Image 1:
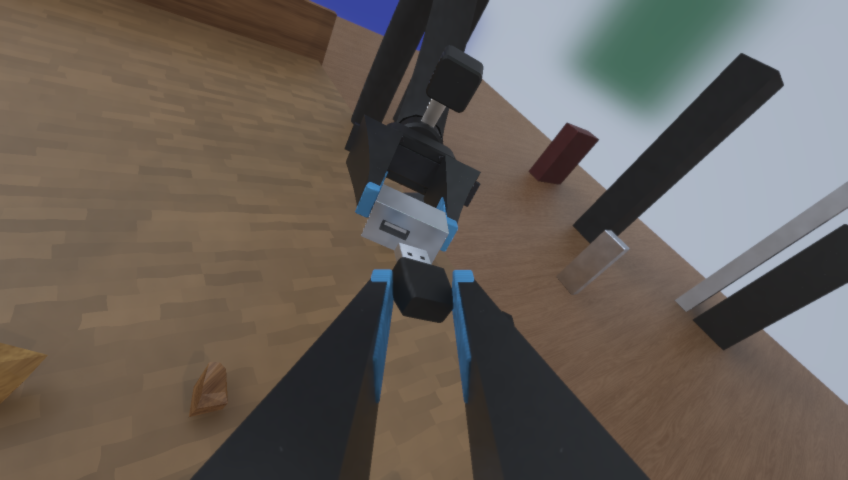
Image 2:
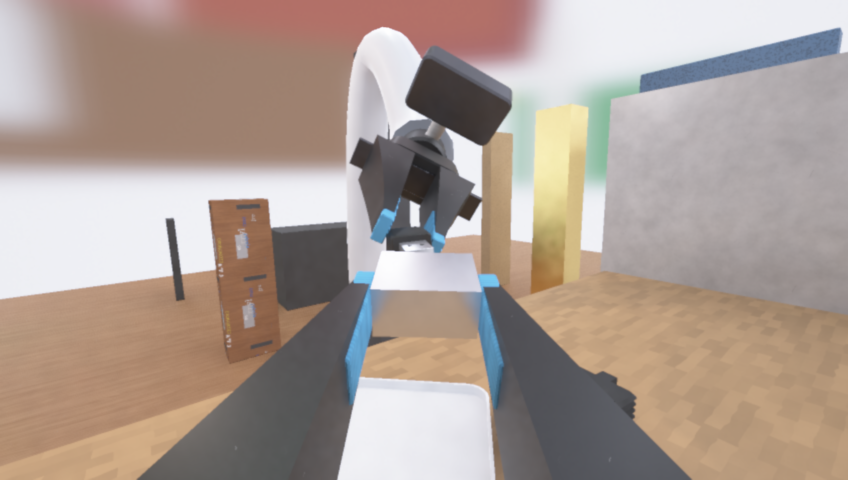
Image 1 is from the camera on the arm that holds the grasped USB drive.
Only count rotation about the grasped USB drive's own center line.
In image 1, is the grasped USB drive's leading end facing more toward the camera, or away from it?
away
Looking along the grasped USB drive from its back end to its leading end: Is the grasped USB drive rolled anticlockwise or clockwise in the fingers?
clockwise
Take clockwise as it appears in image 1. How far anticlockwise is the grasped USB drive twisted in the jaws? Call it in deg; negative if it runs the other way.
-29
